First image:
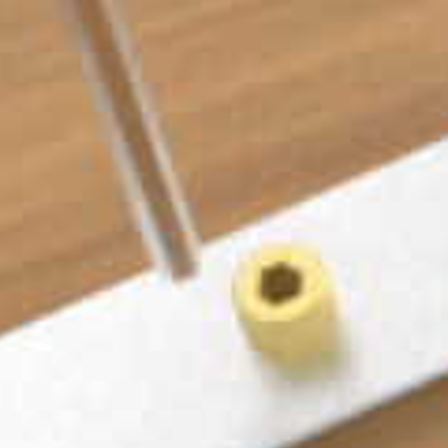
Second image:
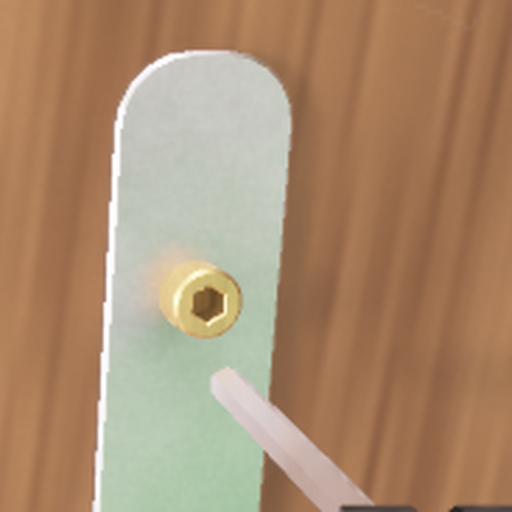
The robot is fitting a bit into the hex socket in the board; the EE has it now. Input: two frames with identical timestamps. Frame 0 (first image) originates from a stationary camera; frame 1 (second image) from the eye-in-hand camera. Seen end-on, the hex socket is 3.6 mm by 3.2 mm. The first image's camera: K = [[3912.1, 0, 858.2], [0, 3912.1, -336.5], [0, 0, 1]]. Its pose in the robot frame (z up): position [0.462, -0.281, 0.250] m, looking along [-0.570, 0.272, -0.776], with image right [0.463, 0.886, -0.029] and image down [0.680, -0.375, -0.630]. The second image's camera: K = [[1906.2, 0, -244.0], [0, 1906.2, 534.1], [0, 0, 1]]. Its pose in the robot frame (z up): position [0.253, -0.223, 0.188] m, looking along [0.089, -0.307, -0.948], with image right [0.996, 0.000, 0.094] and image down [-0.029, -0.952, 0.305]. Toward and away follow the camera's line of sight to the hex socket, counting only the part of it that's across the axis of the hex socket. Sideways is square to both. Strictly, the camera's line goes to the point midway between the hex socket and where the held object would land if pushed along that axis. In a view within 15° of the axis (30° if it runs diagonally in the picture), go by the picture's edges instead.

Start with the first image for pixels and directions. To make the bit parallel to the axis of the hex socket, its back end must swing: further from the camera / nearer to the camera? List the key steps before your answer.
Tip at (180, 266)
20 mm back along its center line: (117, 90)
If it were straight, that would be at (130, 110)
The difference has a component of 23.1 px further from the camera
At about 12.56 px/mm, that's 23.1 / 12.56 = 1.8 mm
Its back end leans asin(1.8 / 20) = 5° that way, so its tip points nearer to the camera
=> Nearer

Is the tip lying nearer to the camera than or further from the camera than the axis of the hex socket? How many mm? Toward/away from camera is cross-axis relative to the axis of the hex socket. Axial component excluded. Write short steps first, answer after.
The first image: tip at (180, 266), hex socket at (279, 282)
The second image: tip at (226, 383), hex socket at (208, 304)
Let g be the gap along the axis, d the offset away from the first image's camera, and s the offset to the right in the first image
s ≈ -6.2 mm
In the first image it looks 3.1 mm out along the axis: 0.52 g + 0.85 d + 0.02 s = 3.1
In the second image it looks 5.4 mm out along the axis: 0.37 g - 0.86 d - 0.36 s = 5.4
Solving: g = 7.2 mm, d = -0.6 mm
=> Nearer, 0.6 mm

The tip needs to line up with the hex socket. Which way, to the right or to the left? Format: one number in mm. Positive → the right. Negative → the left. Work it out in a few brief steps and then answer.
Tip at (180, 266), hex socket at (279, 282)
Gap along the axis ≈ 7.1 mm
Pushed straight in, it lands at (196, 317)
Its miss has a component of 89.0 px to the left
Scale that way ≈ 14.38 px/mm
Offset = 89.0 / 14.38 = 6.2 mm
=> 6.2
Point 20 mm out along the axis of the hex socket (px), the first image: (236, 131)
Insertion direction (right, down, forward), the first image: [0.03, 0.63, 0.78]
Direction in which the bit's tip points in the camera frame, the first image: [0.08, 0.69, 0.72]
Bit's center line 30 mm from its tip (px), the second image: (312, 471)
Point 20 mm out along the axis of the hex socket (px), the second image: (280, 347)
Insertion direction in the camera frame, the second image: [-0.09, -0.31, 0.95]
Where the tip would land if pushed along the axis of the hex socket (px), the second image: (202, 366)
